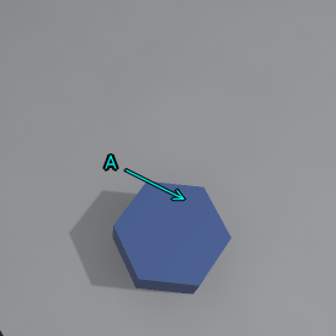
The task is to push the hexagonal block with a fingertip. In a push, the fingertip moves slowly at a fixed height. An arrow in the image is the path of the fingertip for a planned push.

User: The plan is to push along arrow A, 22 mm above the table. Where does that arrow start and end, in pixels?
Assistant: From [126, 170] to [183, 198]

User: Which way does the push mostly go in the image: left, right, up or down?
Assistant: right

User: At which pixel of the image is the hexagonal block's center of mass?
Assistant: [169, 237]

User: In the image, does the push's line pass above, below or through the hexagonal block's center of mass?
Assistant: Above it

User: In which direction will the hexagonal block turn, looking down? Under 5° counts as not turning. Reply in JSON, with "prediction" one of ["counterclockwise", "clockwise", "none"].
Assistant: {"prediction": "clockwise"}
